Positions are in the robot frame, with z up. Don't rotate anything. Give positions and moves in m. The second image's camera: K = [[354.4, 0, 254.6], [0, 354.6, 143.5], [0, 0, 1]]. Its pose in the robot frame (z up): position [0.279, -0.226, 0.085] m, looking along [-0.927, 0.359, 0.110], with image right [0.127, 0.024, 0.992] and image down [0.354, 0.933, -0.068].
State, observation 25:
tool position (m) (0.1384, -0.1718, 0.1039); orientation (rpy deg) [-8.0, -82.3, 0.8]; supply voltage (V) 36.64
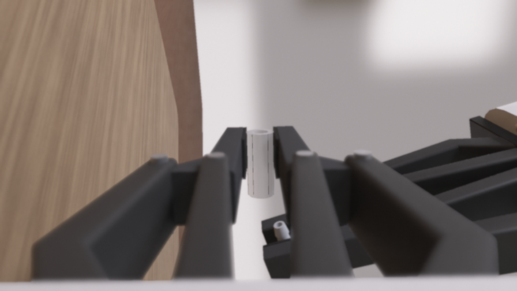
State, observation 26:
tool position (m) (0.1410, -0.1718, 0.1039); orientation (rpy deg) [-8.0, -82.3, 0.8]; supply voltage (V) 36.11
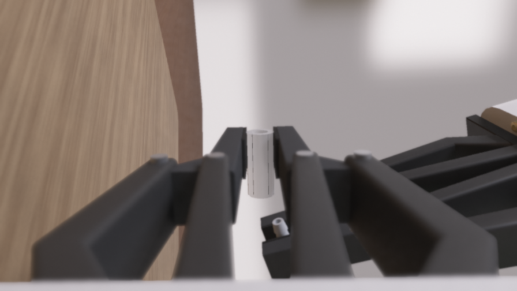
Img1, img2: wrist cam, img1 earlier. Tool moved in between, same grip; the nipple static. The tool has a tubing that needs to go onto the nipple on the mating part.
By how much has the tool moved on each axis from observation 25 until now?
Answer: (0.0026, 0.0000, 0.0000)
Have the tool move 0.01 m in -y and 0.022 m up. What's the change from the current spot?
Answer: (0.0000, -0.0100, 0.0220)
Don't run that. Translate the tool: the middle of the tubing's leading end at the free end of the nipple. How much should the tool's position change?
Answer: (0.0010, 0.0134, 0.0069)
